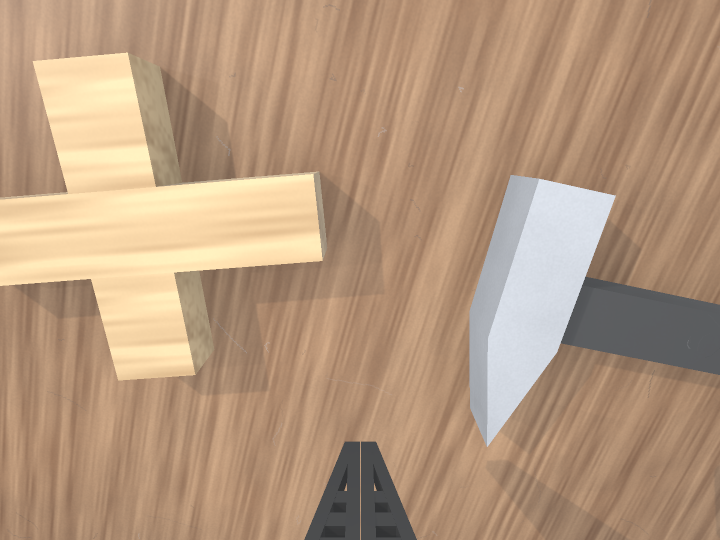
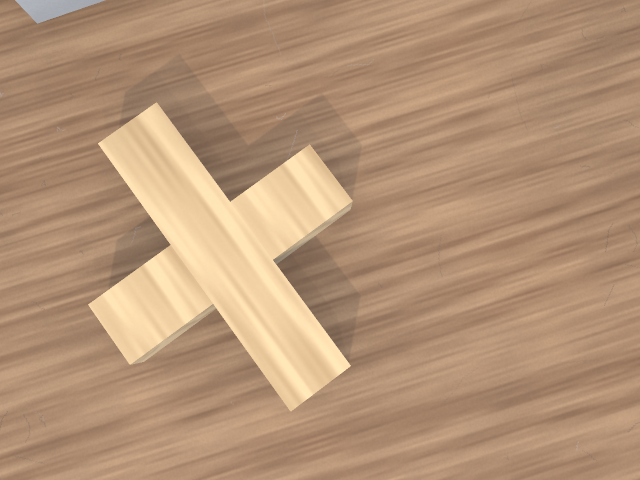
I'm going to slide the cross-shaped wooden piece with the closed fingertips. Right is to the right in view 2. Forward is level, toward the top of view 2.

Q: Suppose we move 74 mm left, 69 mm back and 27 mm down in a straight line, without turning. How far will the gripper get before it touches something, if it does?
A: All the way
